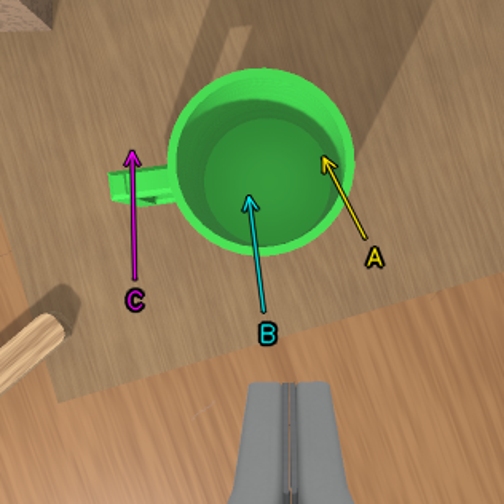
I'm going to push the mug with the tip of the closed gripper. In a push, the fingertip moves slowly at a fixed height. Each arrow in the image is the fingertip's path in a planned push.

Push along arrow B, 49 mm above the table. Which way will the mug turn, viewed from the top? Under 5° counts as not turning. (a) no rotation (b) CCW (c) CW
a
